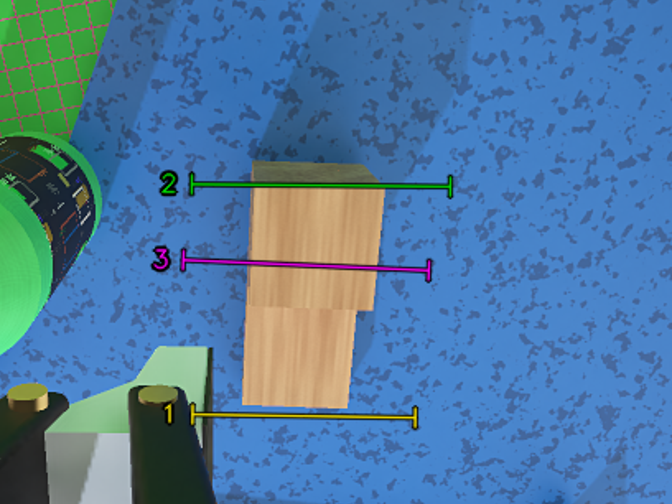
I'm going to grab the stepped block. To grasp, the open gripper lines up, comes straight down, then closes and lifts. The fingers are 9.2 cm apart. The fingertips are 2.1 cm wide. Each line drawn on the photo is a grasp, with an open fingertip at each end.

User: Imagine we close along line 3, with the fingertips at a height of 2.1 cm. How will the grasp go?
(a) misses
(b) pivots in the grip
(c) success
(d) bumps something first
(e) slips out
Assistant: c
